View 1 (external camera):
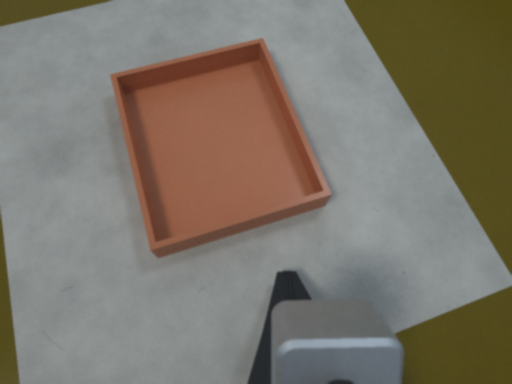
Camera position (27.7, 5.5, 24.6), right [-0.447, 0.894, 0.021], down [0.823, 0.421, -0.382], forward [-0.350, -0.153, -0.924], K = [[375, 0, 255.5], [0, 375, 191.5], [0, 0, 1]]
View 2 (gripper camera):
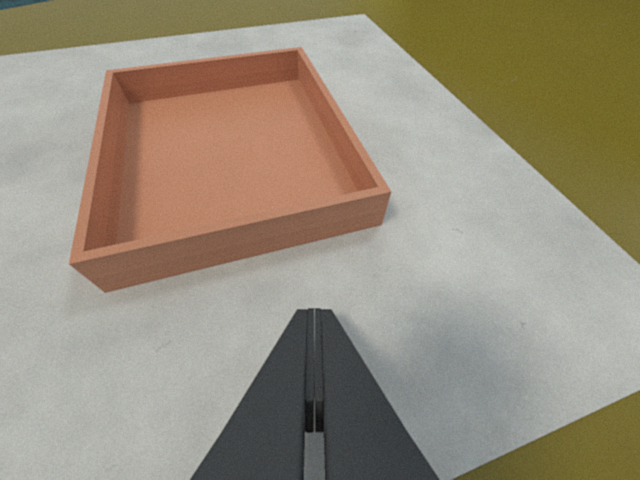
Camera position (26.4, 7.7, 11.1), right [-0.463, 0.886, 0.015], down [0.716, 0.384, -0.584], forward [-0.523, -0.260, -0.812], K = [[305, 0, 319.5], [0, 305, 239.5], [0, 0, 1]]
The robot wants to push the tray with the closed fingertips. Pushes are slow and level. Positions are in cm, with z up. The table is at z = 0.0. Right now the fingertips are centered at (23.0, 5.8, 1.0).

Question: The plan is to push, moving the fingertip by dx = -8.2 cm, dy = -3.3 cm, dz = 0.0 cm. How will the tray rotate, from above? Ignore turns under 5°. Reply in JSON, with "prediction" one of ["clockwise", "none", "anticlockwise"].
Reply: {"prediction": "anticlockwise"}

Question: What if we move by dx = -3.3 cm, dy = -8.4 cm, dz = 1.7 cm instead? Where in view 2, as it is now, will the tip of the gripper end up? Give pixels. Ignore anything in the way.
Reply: (178, 149)
